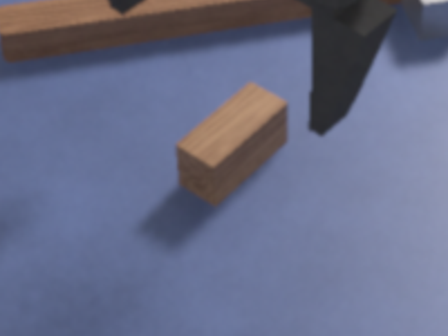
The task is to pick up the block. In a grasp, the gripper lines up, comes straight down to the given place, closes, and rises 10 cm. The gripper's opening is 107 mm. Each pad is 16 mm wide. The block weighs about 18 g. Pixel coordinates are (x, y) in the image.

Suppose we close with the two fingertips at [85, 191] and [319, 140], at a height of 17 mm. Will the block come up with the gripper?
No
